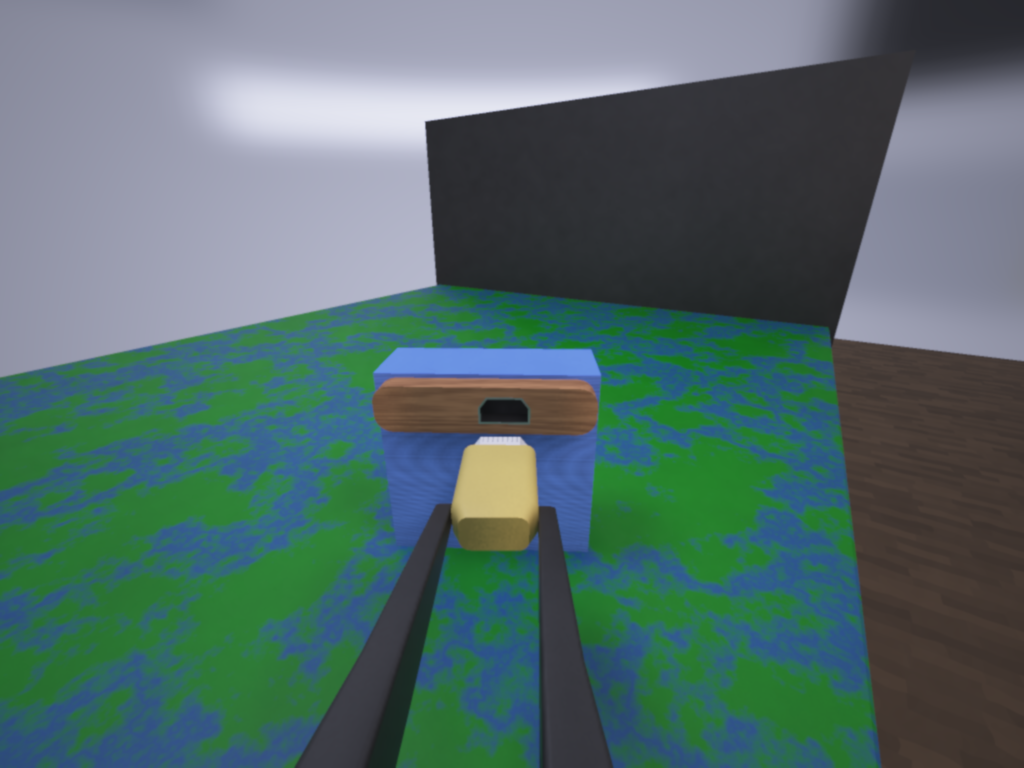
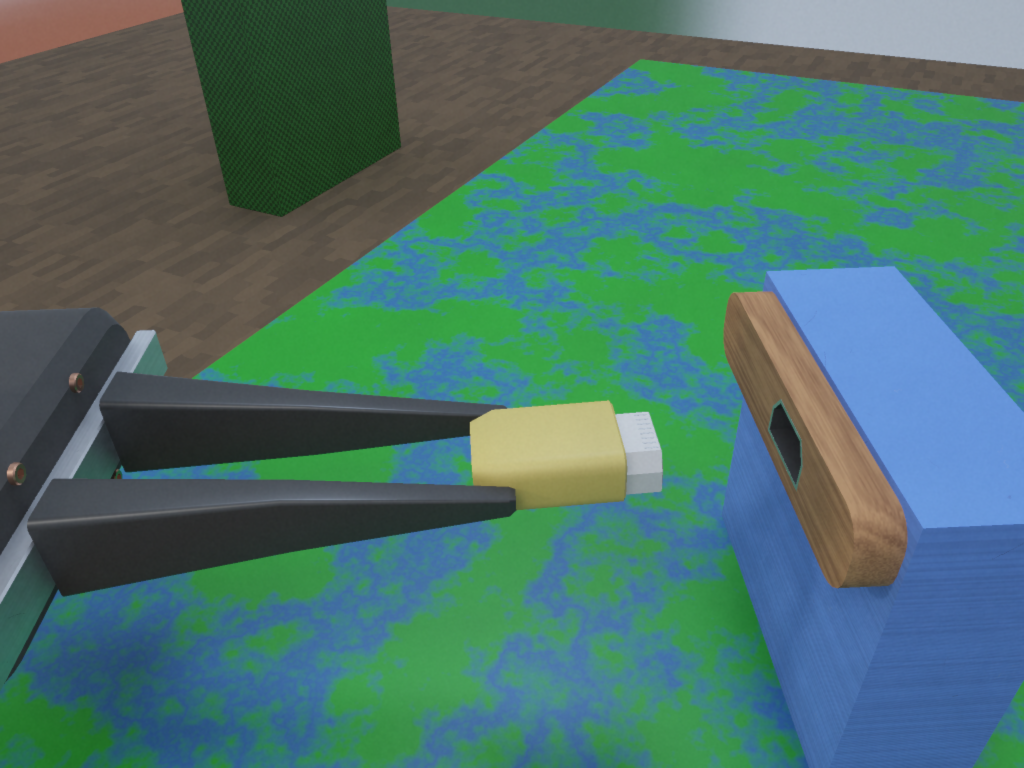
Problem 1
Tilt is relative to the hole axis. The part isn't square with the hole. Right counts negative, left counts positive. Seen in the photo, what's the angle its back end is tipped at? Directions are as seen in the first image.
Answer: -2°

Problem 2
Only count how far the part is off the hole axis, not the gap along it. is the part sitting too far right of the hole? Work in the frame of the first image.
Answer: yes

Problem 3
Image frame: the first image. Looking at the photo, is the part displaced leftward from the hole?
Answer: No

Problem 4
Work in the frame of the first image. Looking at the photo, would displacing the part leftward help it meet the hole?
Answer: Yes
